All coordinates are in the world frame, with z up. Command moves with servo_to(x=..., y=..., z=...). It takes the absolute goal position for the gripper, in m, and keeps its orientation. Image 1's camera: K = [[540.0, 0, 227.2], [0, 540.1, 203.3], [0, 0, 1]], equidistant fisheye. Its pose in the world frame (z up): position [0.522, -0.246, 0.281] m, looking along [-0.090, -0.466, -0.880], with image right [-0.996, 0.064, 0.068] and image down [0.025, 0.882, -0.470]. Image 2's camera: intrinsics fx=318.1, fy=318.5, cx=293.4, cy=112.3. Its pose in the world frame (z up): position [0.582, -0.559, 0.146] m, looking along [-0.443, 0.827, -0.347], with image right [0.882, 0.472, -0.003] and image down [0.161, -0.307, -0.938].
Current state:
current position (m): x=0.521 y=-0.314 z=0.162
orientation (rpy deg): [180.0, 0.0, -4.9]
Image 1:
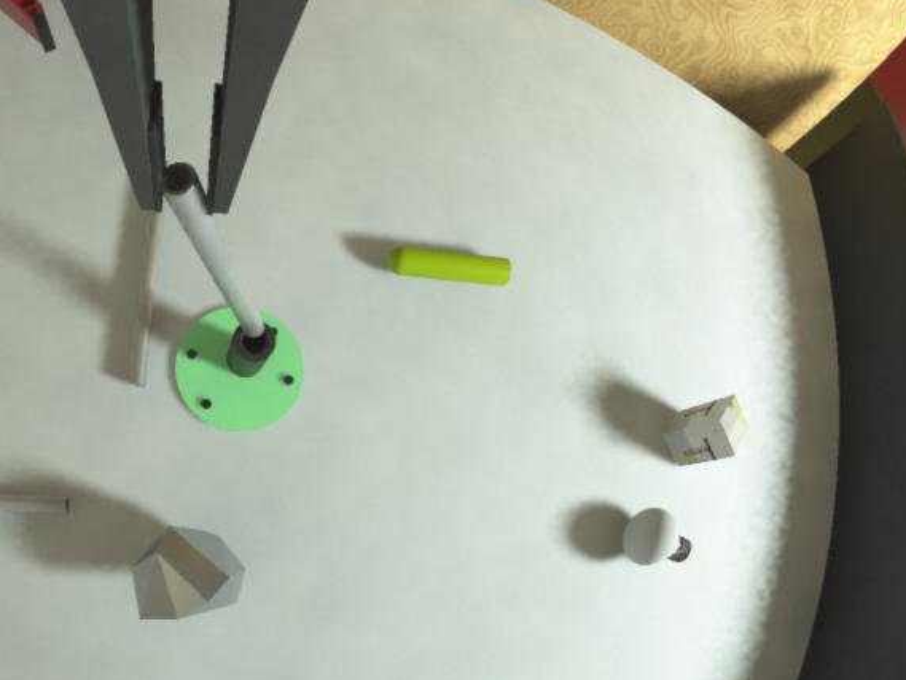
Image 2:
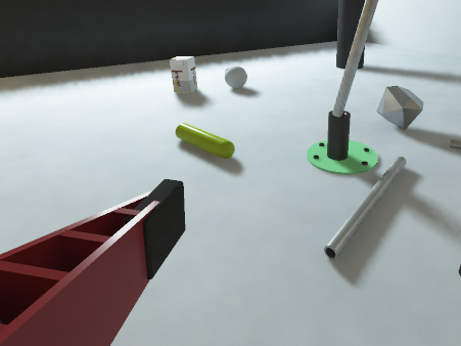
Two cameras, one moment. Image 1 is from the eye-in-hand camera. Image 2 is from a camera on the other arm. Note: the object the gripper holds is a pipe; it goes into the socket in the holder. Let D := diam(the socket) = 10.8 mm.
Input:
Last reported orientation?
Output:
[180.0, 0.0, -4.9]
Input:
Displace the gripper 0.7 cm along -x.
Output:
servo_to(x=0.514, y=-0.314, z=0.162)
